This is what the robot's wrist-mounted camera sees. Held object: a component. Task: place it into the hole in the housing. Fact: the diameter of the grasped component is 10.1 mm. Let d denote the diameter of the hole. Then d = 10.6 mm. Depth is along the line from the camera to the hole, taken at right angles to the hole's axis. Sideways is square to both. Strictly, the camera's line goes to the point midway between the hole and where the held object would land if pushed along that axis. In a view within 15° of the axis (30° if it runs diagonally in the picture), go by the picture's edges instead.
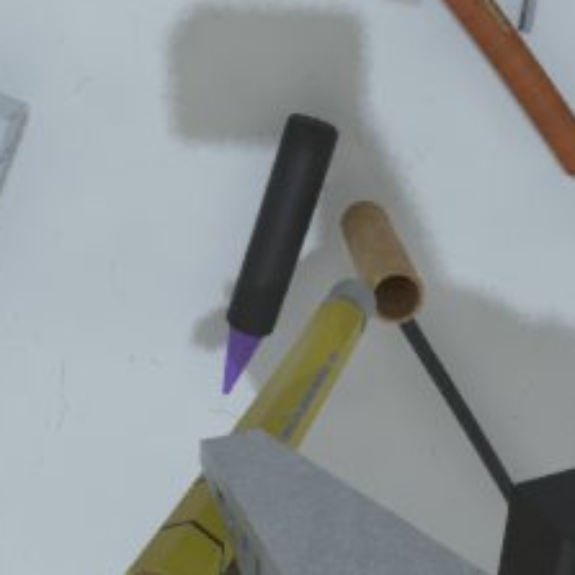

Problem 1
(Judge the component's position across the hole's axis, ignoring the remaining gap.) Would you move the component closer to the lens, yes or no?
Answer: No

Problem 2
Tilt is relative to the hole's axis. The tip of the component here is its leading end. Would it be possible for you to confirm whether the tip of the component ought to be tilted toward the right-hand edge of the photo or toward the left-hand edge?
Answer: It ought to be tilted toward the left-hand edge.

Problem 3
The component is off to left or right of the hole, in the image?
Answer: Left

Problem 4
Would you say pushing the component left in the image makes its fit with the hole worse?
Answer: Yes
